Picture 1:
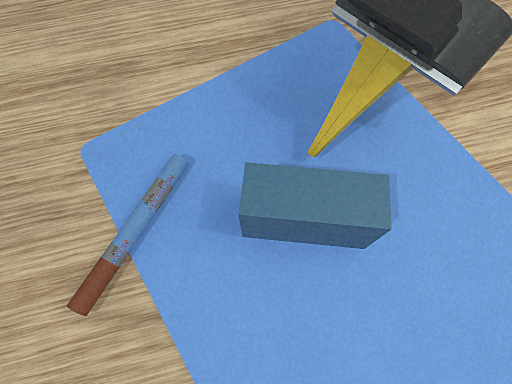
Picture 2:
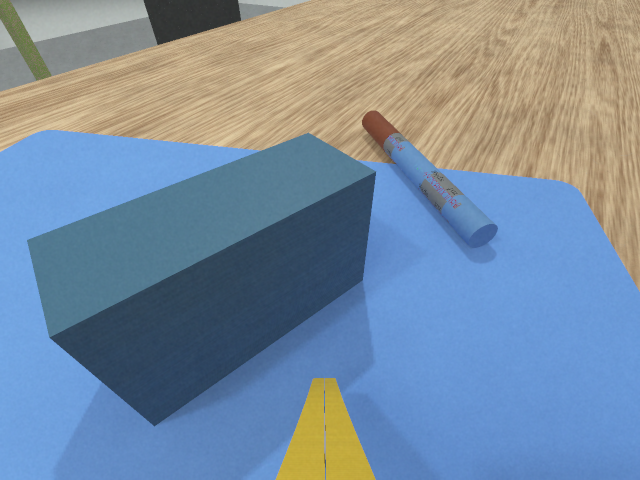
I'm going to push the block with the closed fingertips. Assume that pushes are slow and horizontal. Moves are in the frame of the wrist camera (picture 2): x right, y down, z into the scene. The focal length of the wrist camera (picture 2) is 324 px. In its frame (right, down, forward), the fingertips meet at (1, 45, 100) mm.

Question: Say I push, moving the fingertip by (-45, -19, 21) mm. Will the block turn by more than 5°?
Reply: Yes

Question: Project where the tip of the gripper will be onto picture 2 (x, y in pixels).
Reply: (202, 310)

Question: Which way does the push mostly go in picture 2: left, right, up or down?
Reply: left

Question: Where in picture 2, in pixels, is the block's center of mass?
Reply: (238, 265)

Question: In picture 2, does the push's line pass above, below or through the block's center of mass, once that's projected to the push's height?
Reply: Below it

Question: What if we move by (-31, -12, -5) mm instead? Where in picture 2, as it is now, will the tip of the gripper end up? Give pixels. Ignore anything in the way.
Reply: (217, 356)

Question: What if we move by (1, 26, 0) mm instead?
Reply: (328, 471)

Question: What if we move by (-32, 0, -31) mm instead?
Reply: (176, 454)
